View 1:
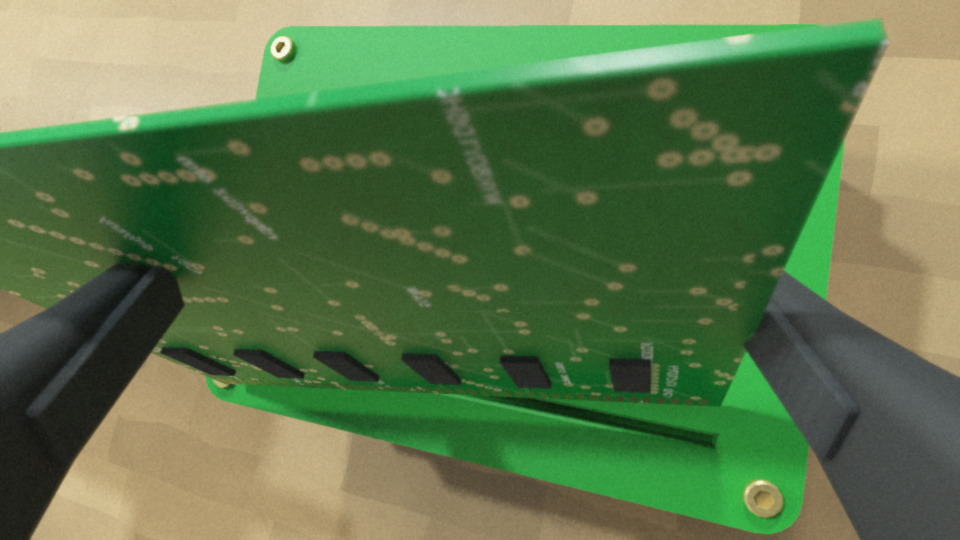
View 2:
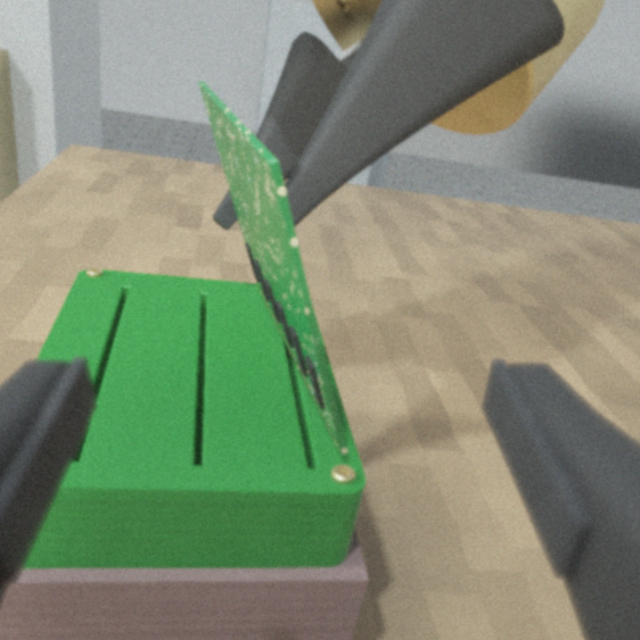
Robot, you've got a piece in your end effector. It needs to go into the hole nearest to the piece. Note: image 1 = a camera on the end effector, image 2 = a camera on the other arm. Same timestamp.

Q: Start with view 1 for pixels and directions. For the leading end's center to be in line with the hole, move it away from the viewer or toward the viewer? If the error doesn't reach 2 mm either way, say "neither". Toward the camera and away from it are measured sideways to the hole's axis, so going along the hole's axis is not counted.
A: neither
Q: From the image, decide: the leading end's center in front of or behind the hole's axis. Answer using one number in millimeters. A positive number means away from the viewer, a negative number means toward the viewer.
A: +0.1
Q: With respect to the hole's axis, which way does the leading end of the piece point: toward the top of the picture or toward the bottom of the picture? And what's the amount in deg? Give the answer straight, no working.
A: down, 20°
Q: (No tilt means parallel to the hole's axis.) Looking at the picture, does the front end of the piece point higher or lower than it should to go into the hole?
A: lower
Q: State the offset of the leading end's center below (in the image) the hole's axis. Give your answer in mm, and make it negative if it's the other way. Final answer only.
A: -0.1
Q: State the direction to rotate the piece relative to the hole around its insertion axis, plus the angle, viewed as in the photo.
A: clockwise, 9°
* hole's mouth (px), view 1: (447, 387)
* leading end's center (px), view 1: (439, 389)
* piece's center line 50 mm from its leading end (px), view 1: (273, 250)
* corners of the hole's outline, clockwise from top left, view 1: (251, 341), (705, 434), (703, 447), (249, 351)
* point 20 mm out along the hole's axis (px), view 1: (401, 401)
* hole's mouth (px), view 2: (292, 365)
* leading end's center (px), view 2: (293, 354)
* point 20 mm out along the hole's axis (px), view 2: (302, 303)
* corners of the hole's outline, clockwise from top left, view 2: (276, 301), (281, 301), (316, 463), (307, 462)
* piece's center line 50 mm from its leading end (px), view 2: (248, 188)
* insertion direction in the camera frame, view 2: [-0.16, 0.85, 0.50]
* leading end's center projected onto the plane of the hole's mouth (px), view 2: (292, 365)
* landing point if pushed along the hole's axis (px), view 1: (447, 387)
